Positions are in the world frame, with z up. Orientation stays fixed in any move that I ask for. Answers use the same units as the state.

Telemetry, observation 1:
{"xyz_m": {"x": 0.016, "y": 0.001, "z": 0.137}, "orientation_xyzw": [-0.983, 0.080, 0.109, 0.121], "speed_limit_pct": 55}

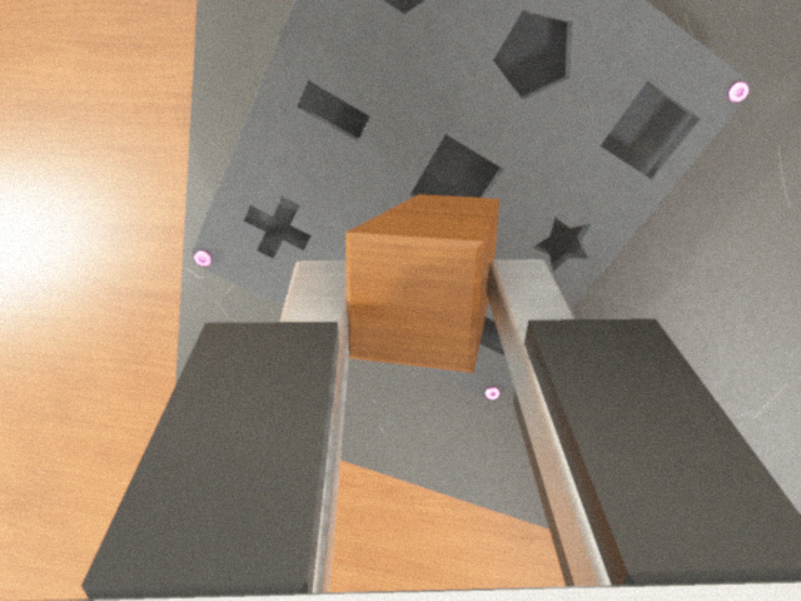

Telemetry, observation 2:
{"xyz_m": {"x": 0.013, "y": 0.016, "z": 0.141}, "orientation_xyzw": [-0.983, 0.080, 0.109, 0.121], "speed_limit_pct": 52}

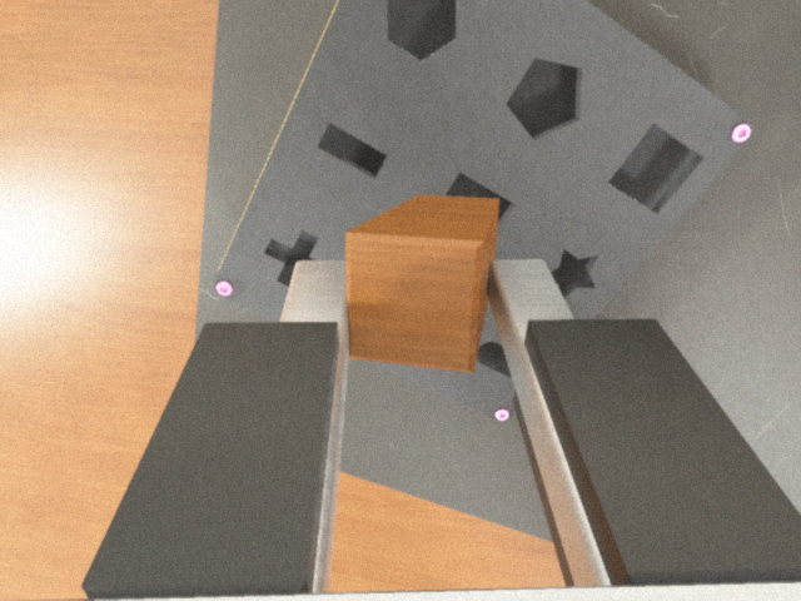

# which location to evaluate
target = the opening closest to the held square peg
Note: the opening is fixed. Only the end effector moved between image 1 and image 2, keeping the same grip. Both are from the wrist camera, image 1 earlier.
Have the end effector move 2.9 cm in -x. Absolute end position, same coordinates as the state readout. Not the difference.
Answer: {"x": -0.016, "y": 0.016, "z": 0.141}

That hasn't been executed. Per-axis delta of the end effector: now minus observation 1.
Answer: {"x": -0.003, "y": 0.015, "z": 0.004}

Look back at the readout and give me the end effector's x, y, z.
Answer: {"x": 0.013, "y": 0.016, "z": 0.141}

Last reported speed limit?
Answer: 52%
